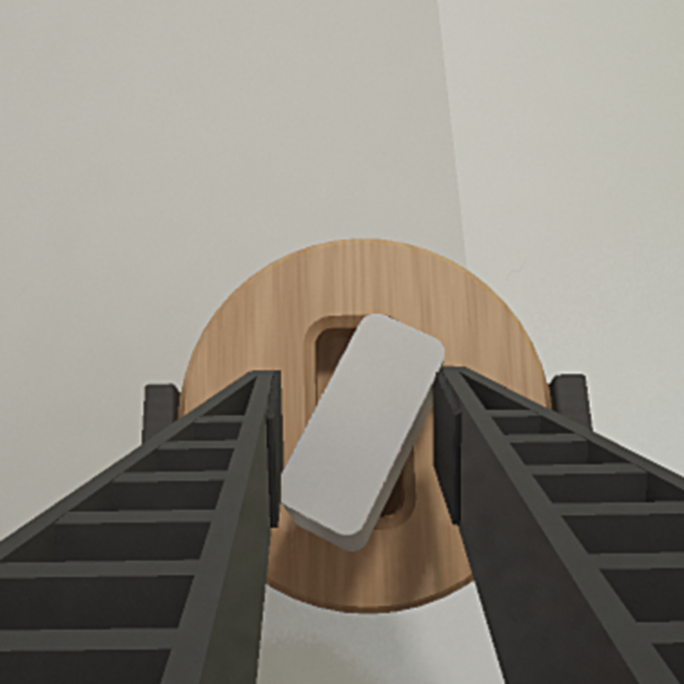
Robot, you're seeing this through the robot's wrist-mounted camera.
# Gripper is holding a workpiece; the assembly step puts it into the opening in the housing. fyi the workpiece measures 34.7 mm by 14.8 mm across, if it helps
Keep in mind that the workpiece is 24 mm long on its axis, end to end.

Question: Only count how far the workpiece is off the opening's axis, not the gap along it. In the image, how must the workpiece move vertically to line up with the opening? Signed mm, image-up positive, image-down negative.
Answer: +6.0 mm

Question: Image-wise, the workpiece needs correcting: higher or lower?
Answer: Higher

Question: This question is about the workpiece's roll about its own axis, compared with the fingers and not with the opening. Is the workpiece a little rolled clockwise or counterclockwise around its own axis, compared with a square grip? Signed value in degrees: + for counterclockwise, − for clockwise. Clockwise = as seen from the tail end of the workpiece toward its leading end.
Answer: -28

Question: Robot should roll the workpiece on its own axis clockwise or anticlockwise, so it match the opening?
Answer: anticlockwise

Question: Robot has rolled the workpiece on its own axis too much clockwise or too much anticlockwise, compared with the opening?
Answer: clockwise

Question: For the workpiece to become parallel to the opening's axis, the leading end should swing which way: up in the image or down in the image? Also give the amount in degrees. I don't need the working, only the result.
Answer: up, 9°

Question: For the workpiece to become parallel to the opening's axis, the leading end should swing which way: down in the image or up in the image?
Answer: up

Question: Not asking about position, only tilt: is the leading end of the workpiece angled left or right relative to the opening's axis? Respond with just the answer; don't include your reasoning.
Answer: right

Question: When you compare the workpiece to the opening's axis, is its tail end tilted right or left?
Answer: left

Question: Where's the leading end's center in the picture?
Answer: (365, 450)

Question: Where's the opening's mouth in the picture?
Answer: (358, 419)

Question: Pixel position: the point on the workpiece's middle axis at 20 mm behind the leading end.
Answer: (362, 424)

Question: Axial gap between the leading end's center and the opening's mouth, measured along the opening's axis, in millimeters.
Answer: Unclear when looking along the axis: probably 0 to 6 mm. A side view would help.

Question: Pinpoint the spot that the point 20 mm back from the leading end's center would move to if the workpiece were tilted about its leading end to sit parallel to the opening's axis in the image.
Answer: (367, 443)

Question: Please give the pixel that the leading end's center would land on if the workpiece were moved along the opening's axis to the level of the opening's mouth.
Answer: (364, 451)
